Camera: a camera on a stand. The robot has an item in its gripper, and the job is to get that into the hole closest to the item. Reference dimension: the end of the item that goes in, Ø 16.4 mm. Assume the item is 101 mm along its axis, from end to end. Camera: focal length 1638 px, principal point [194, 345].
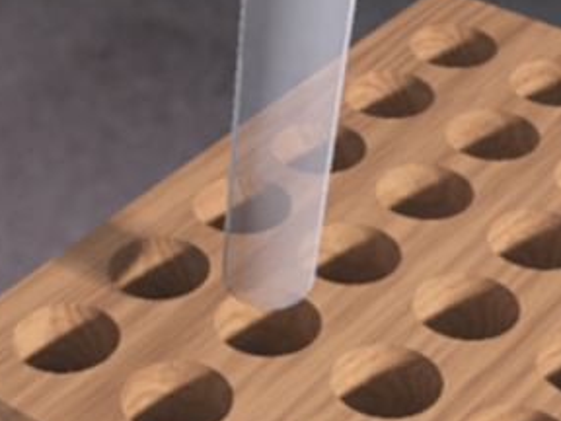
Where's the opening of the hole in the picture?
[268, 322]
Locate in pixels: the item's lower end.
[267, 277]
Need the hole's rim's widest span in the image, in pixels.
108
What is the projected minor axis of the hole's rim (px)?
69
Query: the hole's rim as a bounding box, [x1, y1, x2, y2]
[214, 288, 322, 357]
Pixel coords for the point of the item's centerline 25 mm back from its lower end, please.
[278, 181]
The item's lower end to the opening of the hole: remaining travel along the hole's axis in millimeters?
14.0 mm
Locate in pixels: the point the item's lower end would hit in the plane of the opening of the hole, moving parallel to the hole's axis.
[266, 337]
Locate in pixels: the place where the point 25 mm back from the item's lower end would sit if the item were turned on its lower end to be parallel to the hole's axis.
[269, 160]
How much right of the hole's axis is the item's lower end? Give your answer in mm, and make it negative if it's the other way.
-0.3
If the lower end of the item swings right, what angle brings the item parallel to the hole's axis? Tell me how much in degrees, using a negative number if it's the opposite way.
4
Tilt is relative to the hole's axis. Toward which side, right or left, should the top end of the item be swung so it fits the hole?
left
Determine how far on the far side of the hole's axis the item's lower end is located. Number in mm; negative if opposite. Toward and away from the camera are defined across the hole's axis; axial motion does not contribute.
-4.3
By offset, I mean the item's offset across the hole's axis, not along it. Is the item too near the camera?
Yes
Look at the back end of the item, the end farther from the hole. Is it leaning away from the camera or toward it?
Toward it
